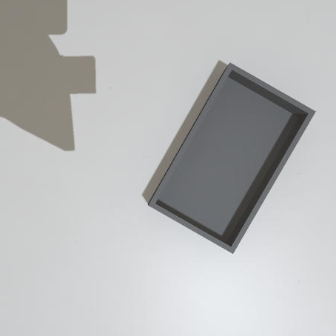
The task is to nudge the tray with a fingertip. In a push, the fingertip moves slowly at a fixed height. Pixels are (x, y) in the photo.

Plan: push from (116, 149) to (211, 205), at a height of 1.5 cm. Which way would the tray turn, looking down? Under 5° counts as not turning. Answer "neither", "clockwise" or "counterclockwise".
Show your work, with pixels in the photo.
In the photo, it goes mostly right.
The center of mass is at (227, 159).
The push's line passes below the center of mass.
Pushing right, below the center of mass, turns it counterclockwise.
Answer: counterclockwise
